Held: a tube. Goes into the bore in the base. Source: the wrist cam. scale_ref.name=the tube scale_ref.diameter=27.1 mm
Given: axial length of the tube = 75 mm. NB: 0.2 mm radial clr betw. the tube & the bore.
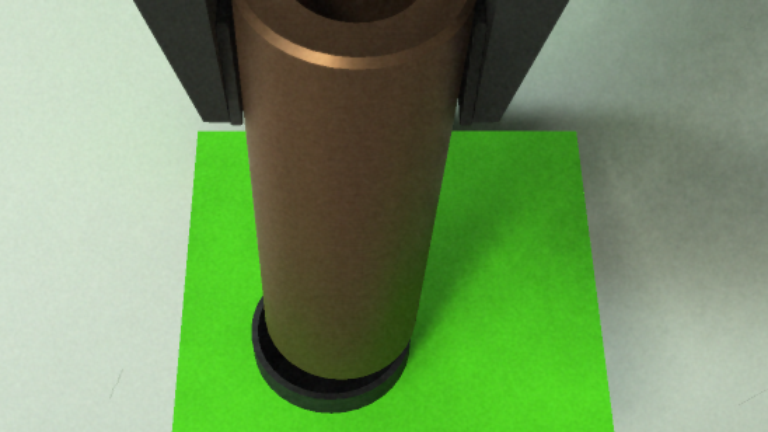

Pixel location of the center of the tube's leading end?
(340, 311)
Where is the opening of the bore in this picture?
(331, 327)
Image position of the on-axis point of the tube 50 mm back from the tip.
(348, 123)
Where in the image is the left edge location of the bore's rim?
(257, 329)
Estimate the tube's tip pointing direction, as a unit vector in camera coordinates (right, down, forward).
[-0.03, 0.39, 0.92]
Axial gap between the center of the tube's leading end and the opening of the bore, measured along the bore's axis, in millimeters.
7 mm
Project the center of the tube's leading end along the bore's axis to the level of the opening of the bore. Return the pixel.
(341, 331)
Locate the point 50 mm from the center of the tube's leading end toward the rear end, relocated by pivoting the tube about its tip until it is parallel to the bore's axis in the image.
(337, 112)
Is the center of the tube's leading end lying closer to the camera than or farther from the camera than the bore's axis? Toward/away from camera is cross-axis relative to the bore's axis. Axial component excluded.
closer
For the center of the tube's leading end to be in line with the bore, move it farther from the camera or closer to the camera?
farther
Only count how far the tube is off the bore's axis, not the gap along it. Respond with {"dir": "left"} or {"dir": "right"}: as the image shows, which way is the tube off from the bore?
{"dir": "right"}
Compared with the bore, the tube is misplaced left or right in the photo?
Right
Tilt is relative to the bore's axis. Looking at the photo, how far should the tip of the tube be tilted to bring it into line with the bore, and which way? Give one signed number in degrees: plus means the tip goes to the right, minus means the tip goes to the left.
1.7°
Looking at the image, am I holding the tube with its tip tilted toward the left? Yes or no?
Yes
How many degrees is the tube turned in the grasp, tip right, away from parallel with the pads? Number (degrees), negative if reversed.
-1.7
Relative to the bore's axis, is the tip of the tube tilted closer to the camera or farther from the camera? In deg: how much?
farther, 2.1 degrees
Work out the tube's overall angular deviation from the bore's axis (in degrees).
2.7 degrees
